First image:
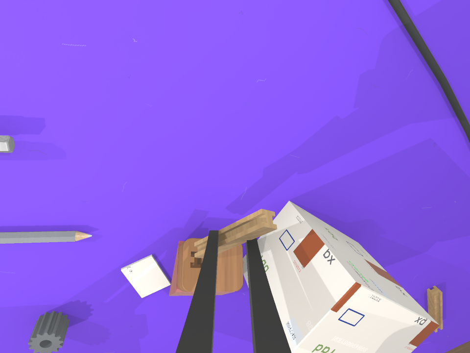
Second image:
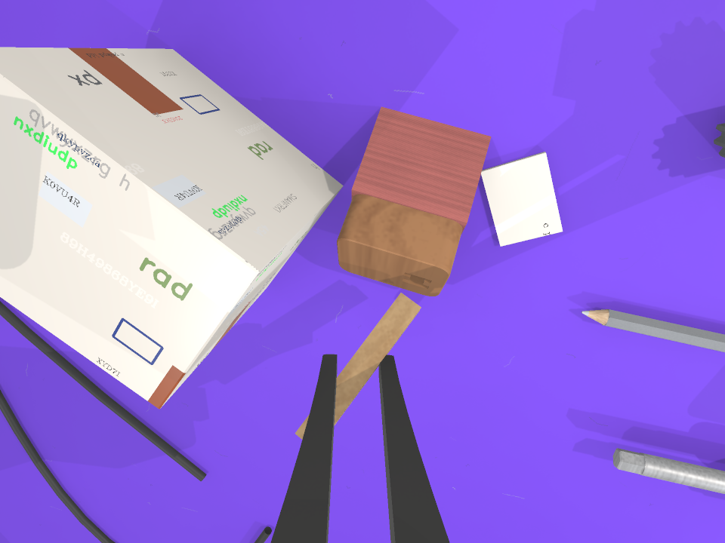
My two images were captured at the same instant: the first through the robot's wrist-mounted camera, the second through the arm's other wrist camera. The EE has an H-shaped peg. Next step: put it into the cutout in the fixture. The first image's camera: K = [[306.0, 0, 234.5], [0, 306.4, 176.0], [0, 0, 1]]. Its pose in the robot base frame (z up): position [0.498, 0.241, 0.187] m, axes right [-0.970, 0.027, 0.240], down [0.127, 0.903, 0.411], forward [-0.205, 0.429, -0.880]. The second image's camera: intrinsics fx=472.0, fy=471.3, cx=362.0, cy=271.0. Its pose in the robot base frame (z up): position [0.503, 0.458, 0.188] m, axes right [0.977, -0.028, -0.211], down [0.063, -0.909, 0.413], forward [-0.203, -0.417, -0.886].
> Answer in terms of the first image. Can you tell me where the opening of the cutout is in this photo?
[198, 259]
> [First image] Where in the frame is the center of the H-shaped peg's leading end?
[200, 250]
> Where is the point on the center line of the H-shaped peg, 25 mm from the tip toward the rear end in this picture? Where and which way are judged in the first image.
[223, 240]
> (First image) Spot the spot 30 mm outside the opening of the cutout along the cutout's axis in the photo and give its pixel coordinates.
[209, 255]
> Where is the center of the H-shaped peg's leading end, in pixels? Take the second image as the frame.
[410, 301]
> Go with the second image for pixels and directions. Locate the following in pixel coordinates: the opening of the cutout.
[416, 280]
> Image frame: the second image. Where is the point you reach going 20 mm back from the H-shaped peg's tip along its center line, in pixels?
[379, 342]
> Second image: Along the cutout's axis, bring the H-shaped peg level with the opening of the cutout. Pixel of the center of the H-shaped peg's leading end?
[415, 285]
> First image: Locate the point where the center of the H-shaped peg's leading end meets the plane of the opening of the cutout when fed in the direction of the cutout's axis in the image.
[198, 251]
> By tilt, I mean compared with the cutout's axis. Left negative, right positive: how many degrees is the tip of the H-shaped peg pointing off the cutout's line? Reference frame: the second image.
20°
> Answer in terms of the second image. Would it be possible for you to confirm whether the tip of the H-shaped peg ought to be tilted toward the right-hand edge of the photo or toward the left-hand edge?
It ought to be tilted toward the left-hand edge.
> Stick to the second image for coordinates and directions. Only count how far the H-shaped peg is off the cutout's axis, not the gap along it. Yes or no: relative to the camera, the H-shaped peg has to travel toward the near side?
Yes
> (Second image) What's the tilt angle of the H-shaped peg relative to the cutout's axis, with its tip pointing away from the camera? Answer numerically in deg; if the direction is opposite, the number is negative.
-9
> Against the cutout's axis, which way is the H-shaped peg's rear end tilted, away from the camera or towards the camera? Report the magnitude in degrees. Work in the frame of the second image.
9 degrees away
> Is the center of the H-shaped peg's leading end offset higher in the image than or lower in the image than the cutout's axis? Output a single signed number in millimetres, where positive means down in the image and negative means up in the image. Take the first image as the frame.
-5.1
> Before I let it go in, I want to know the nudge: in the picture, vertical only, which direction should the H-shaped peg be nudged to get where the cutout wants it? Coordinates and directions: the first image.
Down
